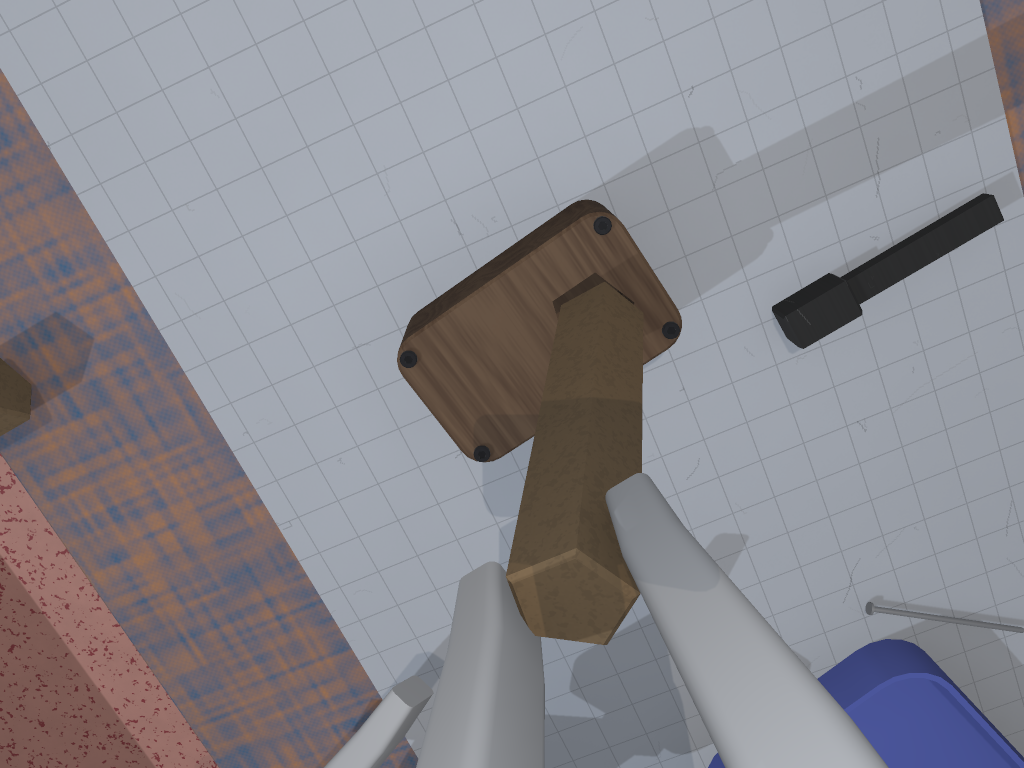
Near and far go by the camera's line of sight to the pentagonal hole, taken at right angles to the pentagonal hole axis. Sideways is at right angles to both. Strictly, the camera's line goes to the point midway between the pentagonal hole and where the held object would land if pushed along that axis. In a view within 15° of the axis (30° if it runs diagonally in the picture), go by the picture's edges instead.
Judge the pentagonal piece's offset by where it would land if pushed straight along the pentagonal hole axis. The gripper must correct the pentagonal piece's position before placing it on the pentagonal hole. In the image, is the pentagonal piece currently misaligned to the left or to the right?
To the right
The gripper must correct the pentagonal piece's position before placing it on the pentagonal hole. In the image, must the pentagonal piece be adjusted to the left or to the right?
To the left
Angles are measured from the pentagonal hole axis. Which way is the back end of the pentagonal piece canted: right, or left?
It's canted left.
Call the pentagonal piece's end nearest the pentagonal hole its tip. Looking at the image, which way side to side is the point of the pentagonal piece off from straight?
Right
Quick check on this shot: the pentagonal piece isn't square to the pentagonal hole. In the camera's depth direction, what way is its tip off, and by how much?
Toward the camera, 7°
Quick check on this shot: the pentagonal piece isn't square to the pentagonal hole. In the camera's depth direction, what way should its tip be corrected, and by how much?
Away from the camera, 7°
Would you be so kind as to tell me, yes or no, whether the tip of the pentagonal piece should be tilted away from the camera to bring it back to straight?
Yes
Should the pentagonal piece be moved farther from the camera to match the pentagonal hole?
No
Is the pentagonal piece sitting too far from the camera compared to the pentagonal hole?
Yes
